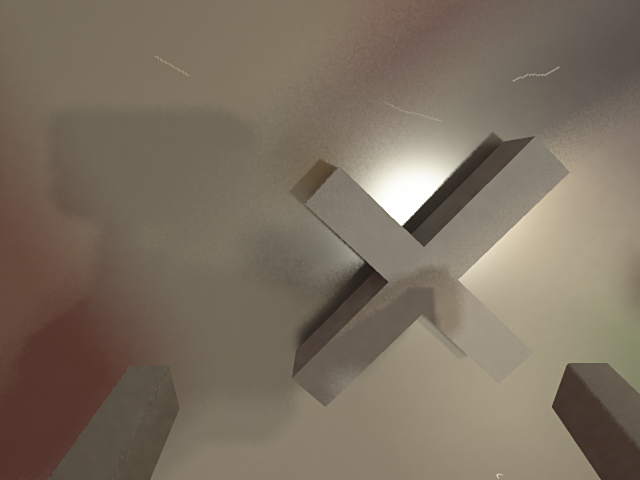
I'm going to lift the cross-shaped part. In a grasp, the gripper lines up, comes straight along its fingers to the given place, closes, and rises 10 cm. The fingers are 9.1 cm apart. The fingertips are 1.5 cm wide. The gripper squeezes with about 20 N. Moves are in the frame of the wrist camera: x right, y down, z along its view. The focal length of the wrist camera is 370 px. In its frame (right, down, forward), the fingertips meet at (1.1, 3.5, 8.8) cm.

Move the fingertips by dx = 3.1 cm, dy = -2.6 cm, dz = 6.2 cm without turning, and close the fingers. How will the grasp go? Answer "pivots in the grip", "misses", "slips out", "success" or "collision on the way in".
success
